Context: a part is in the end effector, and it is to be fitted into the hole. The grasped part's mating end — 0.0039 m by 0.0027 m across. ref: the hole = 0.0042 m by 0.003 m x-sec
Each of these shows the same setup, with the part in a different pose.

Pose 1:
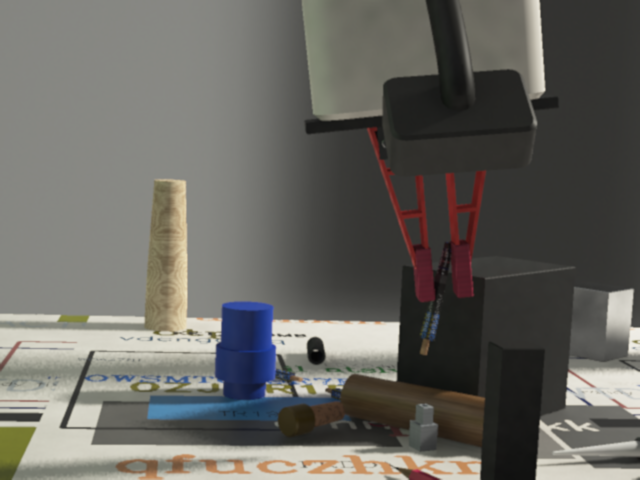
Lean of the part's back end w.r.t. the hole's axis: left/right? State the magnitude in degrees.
9.9° right
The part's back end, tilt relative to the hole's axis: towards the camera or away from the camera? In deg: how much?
6.1° away
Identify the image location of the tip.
(423, 354)
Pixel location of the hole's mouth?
(424, 405)
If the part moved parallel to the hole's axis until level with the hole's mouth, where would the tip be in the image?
(420, 407)
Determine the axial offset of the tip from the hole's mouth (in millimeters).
28.7

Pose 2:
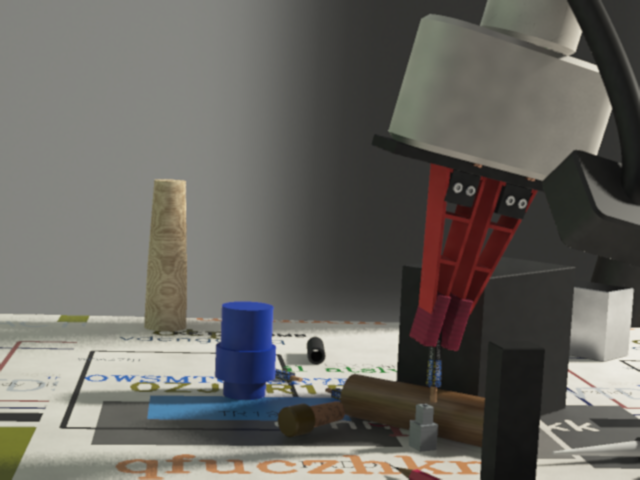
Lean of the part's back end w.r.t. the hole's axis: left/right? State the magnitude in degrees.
0.8° left
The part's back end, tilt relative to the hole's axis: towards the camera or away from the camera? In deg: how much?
9.9° away
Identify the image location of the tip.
(433, 402)
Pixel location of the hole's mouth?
(424, 405)
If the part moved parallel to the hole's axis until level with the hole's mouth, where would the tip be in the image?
(432, 407)
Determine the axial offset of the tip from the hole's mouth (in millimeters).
2.9

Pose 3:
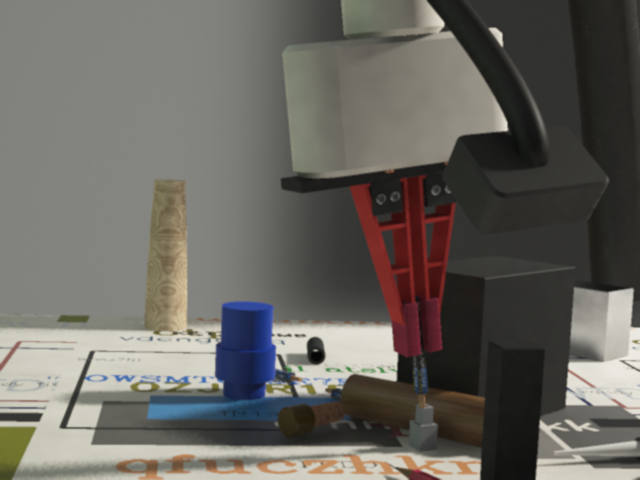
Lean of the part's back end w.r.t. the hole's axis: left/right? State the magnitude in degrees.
7.1° left
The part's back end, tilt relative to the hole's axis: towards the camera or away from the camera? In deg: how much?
4.6° towards
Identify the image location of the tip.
(422, 407)
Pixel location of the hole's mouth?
(424, 405)
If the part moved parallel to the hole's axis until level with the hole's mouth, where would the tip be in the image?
(422, 407)
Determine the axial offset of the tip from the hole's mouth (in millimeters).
0.3

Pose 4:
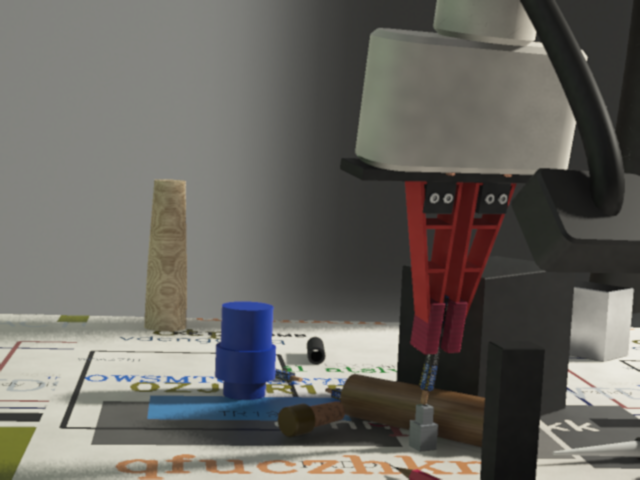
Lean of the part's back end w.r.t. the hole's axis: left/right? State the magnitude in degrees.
7.7° right
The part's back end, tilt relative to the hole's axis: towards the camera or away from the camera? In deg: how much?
4.6° towards
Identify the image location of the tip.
(423, 403)
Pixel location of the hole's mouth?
(424, 405)
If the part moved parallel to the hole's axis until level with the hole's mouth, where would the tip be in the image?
(423, 404)
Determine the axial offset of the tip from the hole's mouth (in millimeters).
0.7

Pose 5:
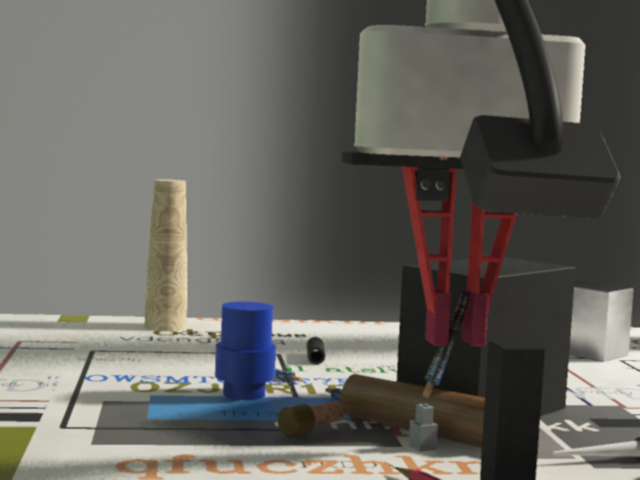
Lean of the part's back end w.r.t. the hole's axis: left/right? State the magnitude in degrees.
18.7° right
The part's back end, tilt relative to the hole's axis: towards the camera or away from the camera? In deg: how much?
9.8° away
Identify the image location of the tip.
(425, 397)
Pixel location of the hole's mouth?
(424, 405)
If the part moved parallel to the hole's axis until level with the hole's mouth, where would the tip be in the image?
(424, 407)
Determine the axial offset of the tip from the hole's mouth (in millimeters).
5.5

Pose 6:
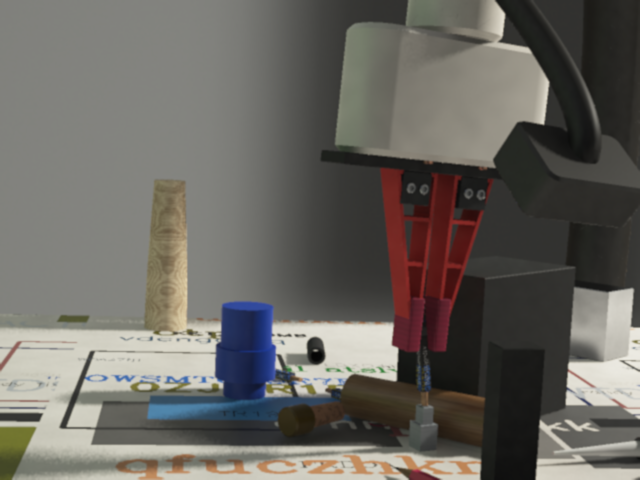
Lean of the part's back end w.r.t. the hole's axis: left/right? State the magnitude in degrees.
5.5° left
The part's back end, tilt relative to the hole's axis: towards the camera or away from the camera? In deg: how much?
4.0° towards
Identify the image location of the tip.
(424, 405)
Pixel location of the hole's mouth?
(424, 405)
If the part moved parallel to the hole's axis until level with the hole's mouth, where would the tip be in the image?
(424, 405)
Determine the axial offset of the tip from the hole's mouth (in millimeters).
0.3

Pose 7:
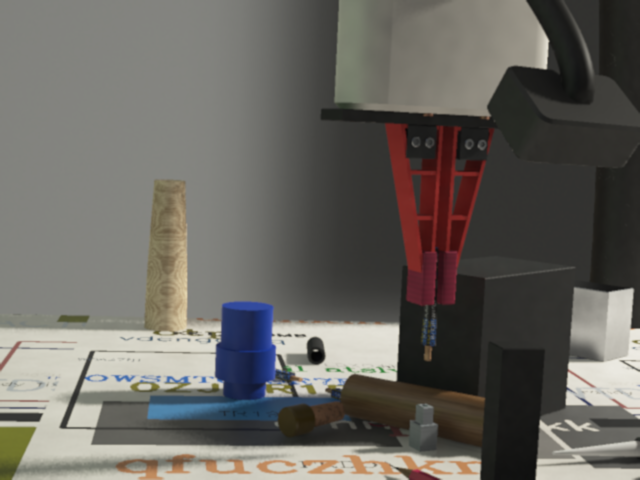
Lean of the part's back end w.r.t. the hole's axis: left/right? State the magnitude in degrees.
0.0°
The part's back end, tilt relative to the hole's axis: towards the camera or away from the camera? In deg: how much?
0.0°
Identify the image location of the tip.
(427, 360)
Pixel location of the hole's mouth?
(424, 405)
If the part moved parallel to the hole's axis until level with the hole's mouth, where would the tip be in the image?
(424, 405)
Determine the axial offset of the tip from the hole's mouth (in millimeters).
24.7

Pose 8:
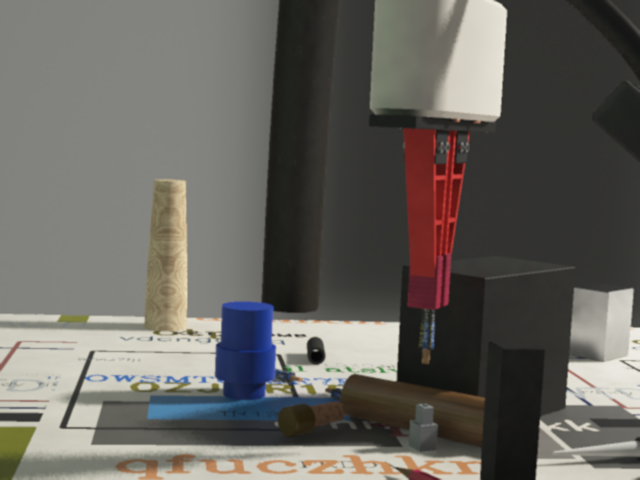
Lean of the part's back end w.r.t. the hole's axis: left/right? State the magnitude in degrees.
0.0°
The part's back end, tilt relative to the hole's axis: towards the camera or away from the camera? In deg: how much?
0.0°
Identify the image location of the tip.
(425, 363)
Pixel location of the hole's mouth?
(424, 405)
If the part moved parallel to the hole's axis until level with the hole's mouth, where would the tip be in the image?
(423, 404)
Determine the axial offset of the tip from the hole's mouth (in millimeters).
22.6
